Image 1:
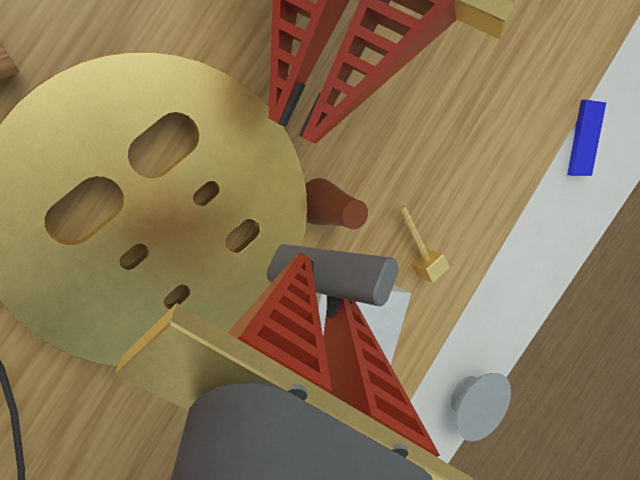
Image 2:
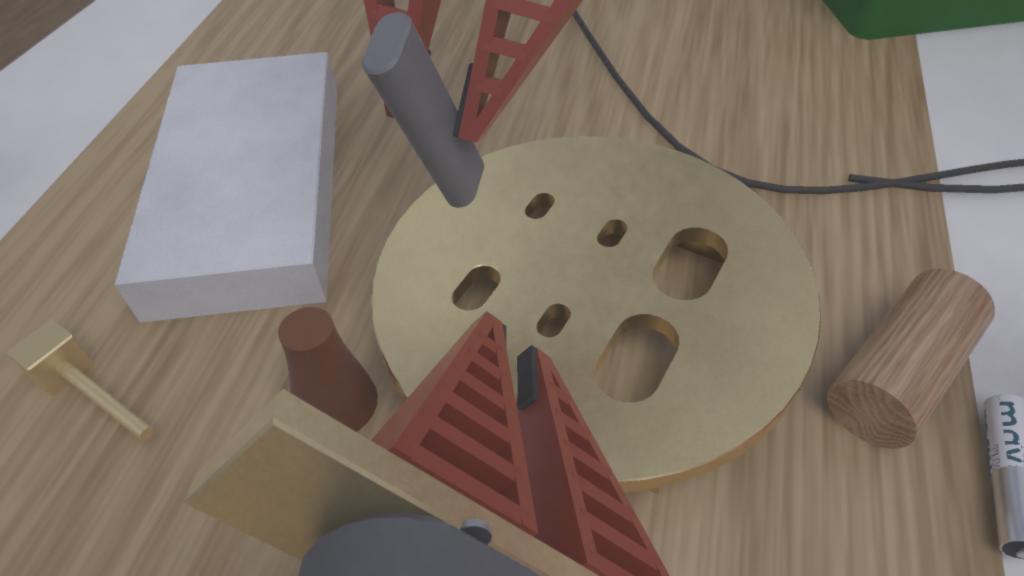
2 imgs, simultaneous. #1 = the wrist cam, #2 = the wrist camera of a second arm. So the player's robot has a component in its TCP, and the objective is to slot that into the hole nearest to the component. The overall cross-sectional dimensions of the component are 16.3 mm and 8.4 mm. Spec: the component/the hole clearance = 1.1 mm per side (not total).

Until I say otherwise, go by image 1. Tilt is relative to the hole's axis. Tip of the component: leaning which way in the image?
Left
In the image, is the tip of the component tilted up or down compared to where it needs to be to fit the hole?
down
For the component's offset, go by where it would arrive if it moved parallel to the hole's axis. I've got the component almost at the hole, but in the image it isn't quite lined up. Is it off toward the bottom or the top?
bottom
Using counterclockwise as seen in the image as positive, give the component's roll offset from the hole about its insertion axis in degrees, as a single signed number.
14
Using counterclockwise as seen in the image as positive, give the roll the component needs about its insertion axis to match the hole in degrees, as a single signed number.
-14
